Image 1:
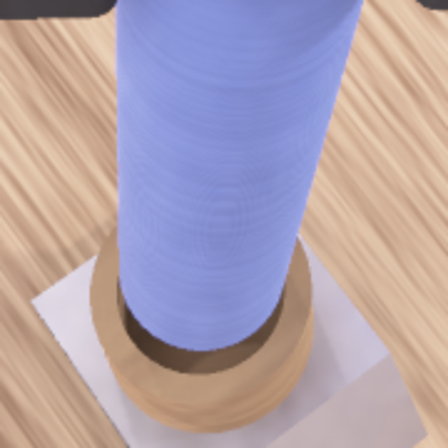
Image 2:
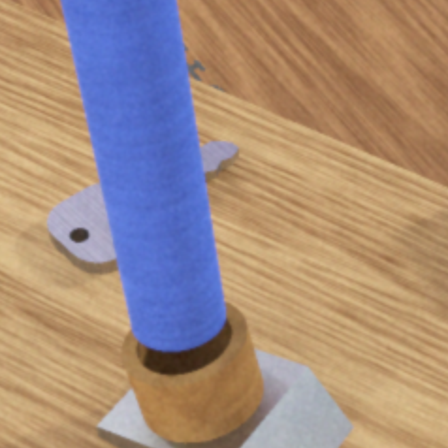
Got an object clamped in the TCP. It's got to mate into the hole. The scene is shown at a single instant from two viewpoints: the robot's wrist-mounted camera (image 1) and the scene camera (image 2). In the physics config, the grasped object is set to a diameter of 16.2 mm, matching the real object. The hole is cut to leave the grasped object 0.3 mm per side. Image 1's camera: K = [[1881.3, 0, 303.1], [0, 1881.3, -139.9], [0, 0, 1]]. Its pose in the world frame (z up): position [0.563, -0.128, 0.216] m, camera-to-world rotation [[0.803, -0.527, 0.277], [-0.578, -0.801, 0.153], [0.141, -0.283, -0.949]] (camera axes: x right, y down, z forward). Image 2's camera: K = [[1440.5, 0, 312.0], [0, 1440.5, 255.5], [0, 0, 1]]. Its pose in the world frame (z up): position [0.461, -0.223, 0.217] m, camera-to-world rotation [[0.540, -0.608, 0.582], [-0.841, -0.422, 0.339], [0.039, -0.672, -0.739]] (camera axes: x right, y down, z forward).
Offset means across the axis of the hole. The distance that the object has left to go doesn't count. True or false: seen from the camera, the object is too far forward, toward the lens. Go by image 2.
False
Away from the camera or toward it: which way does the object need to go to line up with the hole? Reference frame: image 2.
toward
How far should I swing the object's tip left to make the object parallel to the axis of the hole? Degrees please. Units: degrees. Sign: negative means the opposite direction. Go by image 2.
-6
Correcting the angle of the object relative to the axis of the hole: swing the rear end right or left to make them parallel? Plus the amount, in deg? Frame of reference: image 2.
left, 6°
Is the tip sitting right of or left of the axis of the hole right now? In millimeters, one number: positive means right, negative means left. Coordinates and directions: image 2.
+0.3
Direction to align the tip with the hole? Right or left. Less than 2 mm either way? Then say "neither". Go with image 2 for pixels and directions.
neither
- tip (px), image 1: [202, 267]
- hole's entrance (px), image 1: [200, 290]
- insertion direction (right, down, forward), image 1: [0.02, 0.48, 0.87]
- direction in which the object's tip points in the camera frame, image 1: [-0.08, 0.46, 0.88]
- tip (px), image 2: [178, 318]
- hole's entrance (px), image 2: [184, 340]
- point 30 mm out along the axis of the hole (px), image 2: [138, 202]
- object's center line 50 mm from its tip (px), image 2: [131, 65]
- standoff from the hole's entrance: 4.0 mm
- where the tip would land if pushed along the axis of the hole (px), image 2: [184, 335]
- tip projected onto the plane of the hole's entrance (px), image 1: [204, 279]
